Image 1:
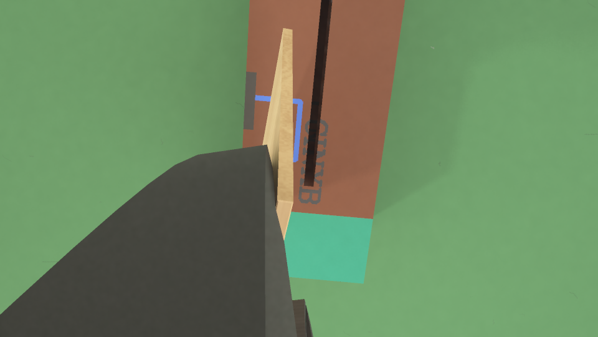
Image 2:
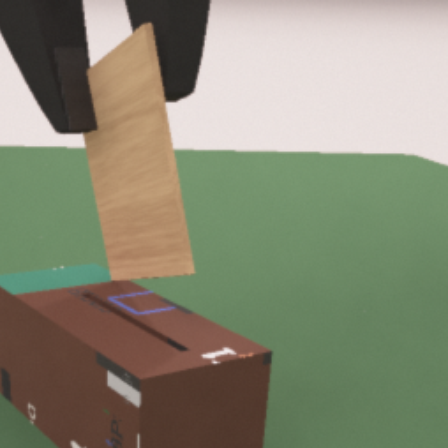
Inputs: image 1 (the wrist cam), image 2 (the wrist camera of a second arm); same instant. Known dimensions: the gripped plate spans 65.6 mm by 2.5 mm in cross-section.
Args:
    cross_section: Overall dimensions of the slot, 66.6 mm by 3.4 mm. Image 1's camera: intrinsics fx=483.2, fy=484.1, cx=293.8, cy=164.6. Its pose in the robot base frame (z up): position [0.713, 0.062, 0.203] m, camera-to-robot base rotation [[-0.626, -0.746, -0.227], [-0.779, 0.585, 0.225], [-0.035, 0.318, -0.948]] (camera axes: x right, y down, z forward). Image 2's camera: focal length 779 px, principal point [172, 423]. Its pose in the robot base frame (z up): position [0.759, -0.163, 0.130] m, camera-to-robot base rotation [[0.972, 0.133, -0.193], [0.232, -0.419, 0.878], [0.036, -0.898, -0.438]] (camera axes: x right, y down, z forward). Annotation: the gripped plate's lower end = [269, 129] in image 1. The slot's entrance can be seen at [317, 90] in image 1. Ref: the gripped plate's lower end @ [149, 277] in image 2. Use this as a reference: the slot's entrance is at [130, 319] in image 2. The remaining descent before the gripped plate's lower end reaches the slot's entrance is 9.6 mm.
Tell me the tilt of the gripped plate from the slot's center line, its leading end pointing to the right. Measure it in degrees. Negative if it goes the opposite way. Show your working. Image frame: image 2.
Leading end at [149, 277]
50 mm back along its center line: [121, 128]
If it were straight, that would be at [152, 125]
The difference has a component of 31.5 px to the left
At about 3.04 px/mm, that's 31.5 / 3.04 = 10.4 mm
Its tail end leans asin(10.4 / 50) = 12° that way, so its leading end points to the right
Answer: 12
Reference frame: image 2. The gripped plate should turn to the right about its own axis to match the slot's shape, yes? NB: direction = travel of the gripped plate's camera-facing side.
Yes
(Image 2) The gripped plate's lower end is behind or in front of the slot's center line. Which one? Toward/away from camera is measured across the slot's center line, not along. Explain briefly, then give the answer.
Leading end at [149, 277], slot at [130, 319]
Gap along the axis ≈ 9.6 mm
Pushed straight in, it lands at [148, 304]
Its miss has a component of 15.7 px away from the viewer
Scale that way ≈ 0.9 px/mm
Offset = 15.7 / 0.9 = 17.4 mm
Answer: Behind
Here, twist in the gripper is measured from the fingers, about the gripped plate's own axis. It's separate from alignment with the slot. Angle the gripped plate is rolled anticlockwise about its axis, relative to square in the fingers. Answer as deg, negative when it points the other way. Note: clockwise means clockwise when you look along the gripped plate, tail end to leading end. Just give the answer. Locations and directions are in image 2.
-20
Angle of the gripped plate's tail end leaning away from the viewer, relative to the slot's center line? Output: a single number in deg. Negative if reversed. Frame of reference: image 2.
13
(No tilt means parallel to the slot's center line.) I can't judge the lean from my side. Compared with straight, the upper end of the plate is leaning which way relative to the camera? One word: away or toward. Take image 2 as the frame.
away
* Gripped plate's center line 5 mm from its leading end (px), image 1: [268, 137]
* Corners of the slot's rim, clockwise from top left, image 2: [80, 294], [88, 292], [190, 349], [181, 351]
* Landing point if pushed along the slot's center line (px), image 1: [271, 122]
